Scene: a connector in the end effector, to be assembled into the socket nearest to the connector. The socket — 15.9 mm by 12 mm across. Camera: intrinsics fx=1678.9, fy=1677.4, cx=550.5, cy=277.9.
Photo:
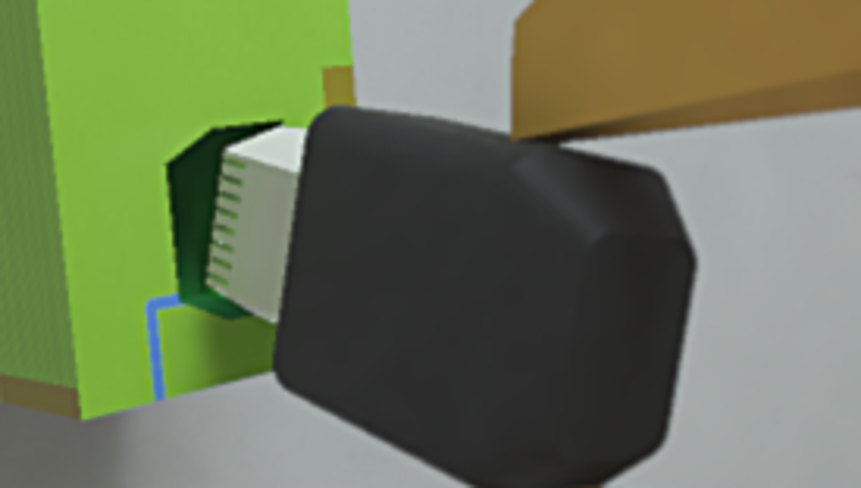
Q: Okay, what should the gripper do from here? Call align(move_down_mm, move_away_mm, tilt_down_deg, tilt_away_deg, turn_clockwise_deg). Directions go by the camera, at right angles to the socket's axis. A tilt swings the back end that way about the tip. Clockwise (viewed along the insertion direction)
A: align(0.4, -2.1, -8, 10, -11)
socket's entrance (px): [233, 223]
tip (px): [278, 221]
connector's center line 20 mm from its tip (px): [409, 269]
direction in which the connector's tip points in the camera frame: [-0.60, -0.20, 0.78]
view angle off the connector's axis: 30°
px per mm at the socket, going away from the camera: 10.0
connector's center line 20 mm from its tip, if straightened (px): [449, 232]
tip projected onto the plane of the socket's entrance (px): [253, 219]
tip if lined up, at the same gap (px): [258, 224]
